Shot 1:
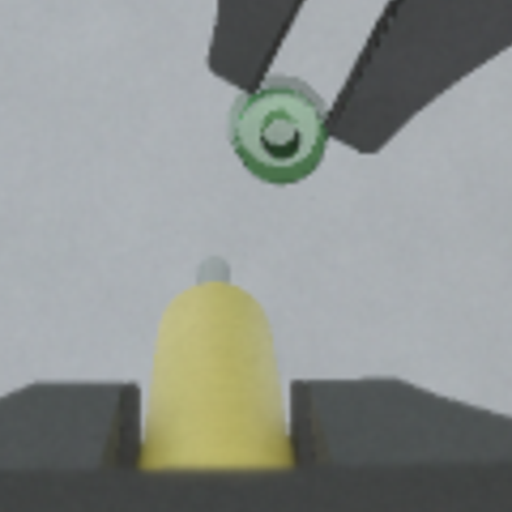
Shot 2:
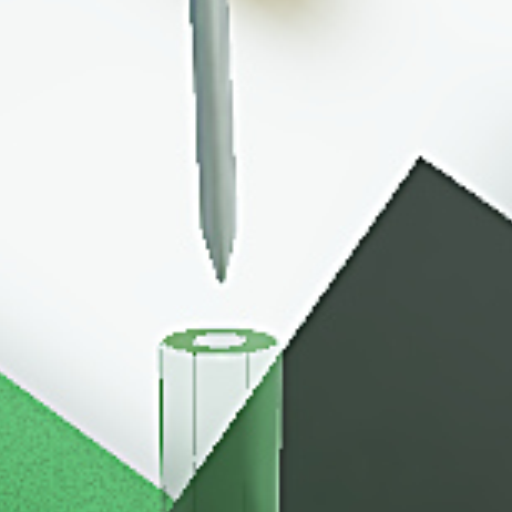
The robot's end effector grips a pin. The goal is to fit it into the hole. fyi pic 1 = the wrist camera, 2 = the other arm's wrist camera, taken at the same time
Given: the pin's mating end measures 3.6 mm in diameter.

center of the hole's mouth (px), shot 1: (281, 139)
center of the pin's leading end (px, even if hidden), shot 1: (213, 264)
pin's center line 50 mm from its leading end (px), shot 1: (215, 363)
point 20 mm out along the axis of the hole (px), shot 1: (283, 152)
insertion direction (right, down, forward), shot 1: [0.05, -0.12, 0.99]
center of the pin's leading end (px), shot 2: (221, 284)
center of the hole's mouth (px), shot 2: (219, 340)
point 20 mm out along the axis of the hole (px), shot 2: (219, 102)
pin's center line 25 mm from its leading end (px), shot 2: (209, 22)
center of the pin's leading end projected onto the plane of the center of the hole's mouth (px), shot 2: (221, 300)
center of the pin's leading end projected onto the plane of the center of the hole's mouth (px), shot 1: (214, 262)

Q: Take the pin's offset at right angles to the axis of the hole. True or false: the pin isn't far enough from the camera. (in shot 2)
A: False
